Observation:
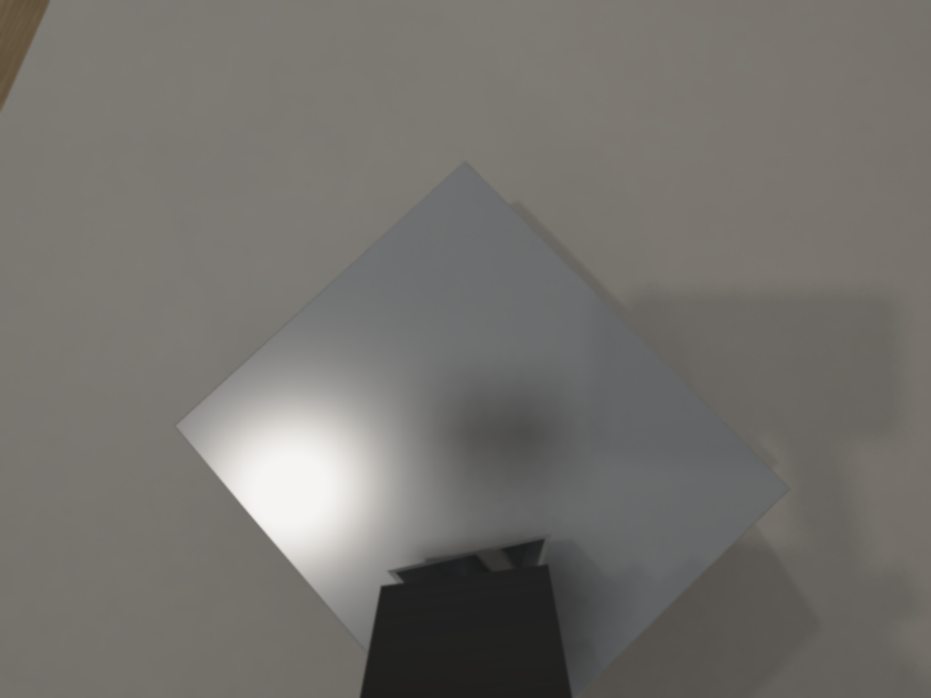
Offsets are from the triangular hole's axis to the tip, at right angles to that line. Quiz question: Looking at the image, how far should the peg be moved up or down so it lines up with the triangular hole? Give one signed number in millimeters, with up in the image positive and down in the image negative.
-1.3 mm
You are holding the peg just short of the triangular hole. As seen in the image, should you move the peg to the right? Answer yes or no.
Yes
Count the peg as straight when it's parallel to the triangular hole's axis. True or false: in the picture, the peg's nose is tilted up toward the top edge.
True
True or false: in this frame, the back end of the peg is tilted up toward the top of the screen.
False
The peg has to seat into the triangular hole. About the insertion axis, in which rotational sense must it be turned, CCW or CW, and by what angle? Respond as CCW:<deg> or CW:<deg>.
CCW:4.7
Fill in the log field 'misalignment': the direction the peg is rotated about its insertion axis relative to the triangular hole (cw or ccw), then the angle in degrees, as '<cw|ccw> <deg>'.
cw 4.7
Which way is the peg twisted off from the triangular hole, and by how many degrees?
Clockwise, 4.7°
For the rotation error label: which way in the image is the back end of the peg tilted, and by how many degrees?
Right, 2.3°
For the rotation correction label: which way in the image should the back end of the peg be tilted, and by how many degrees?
Left, 2.3°
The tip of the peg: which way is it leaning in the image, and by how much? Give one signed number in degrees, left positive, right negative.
2.3°
